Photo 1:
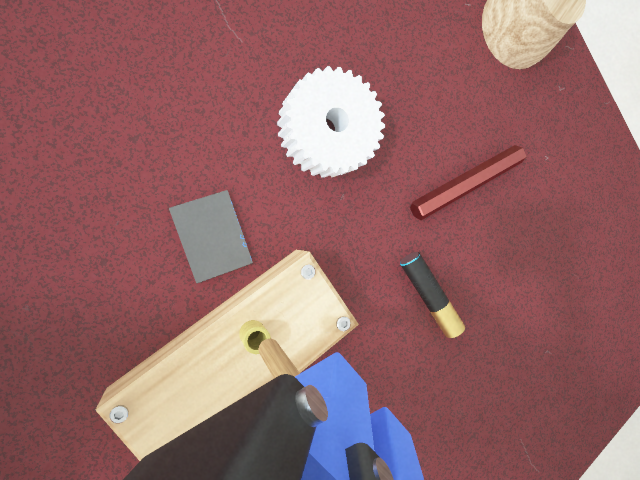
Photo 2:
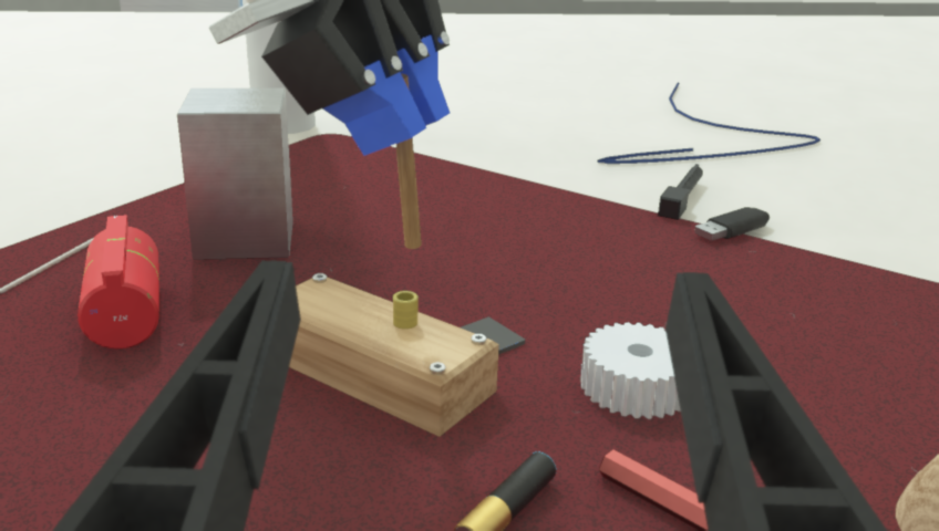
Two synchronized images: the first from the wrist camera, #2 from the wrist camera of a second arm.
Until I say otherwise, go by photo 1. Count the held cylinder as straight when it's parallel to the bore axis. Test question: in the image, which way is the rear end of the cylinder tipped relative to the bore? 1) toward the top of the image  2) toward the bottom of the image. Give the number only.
2
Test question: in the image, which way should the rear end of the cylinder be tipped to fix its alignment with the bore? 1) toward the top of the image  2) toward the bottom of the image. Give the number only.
1
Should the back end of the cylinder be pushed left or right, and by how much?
Left, 3°
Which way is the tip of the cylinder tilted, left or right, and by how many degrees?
Left, 3 degrees
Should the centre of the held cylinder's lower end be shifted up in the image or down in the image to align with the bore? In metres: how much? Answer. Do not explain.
Down, 0.0029 m
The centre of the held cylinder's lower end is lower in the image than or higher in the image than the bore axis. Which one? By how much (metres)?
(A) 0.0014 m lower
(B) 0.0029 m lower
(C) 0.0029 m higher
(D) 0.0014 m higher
C
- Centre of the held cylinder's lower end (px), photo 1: (268, 348)
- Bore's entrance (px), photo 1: (257, 340)
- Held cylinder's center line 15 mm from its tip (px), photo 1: (282, 369)
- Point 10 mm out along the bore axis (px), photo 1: (262, 348)
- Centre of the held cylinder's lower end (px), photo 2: (413, 244)
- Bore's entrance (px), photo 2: (405, 296)
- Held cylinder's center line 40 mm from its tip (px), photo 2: (404, 144)
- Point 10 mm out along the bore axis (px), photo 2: (405, 272)
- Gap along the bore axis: 0.0210 m
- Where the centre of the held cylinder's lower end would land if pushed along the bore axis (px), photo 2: (412, 295)
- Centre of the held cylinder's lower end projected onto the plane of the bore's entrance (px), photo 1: (257, 332)
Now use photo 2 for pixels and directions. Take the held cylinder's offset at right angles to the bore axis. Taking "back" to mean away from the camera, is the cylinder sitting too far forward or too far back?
too far back
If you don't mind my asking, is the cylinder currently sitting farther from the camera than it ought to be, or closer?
farther
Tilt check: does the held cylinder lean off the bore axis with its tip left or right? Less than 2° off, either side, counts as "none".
Right
